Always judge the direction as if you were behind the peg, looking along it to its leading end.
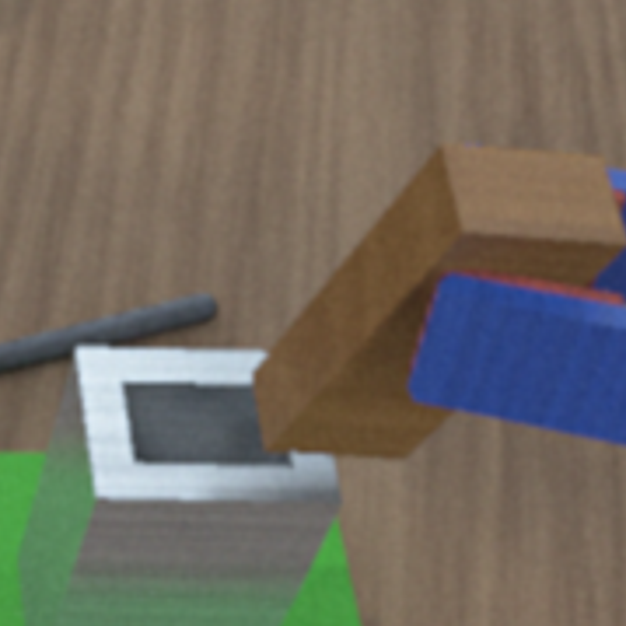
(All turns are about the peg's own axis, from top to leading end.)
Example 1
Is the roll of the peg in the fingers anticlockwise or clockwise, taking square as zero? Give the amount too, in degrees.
24° anticlockwise
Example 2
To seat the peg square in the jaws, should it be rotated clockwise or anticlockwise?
clockwise
